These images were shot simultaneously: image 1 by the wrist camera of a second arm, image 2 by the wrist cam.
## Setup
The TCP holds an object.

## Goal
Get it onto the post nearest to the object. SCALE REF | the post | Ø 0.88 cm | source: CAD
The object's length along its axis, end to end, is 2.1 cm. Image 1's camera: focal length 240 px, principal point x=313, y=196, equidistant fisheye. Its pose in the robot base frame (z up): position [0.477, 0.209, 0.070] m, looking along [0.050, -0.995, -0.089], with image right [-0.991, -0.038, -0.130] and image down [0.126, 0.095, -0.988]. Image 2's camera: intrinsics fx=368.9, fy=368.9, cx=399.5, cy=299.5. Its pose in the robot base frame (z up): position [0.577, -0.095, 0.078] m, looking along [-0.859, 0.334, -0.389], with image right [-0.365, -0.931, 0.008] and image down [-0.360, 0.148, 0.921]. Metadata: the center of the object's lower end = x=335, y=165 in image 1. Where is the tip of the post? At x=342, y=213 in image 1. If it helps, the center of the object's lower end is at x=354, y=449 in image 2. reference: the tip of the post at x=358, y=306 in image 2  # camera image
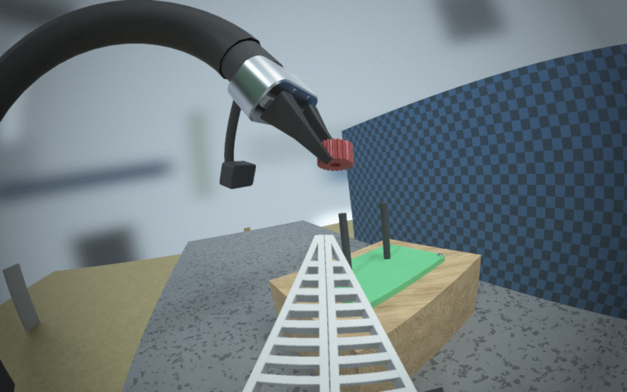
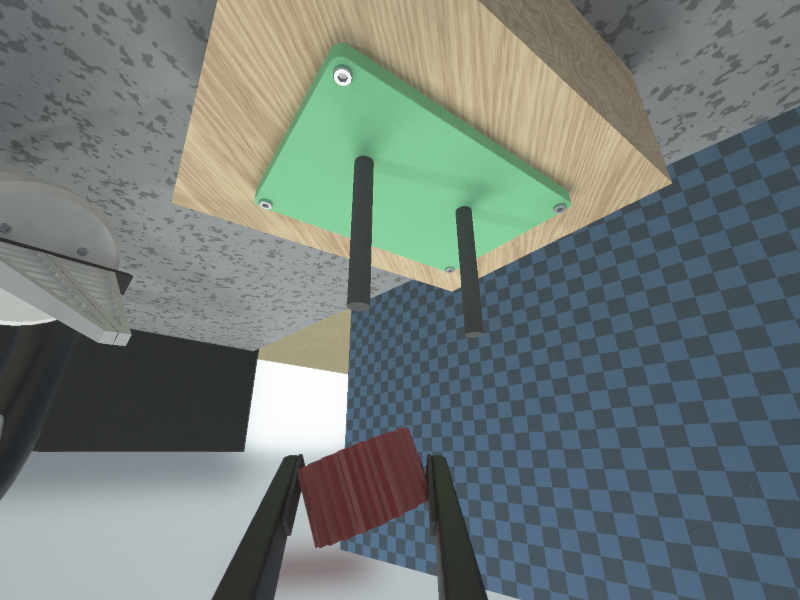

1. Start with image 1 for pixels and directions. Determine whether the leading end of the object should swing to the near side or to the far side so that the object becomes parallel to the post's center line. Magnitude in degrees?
20° to the far side
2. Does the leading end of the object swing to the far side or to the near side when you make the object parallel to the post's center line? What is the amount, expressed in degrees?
20° to the far side
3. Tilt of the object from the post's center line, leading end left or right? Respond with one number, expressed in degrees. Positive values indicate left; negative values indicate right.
5
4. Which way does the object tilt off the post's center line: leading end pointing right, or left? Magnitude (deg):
5° left
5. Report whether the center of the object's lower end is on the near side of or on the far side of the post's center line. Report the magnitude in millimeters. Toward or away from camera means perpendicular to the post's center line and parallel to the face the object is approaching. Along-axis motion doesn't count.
1 mm to the far side
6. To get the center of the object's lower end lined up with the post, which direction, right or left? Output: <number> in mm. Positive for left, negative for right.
-1
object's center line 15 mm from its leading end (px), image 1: x=335, y=151
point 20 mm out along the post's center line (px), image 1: x=340, y=194
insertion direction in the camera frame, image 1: [0.13, 0.99, 0.09]
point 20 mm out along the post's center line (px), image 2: x=356, y=358
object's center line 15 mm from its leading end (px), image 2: x=369, y=498
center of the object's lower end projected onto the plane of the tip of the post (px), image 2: x=360, y=305
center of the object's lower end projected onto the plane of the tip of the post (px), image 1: x=341, y=213
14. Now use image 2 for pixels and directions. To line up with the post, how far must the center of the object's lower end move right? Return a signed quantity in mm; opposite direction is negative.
-1
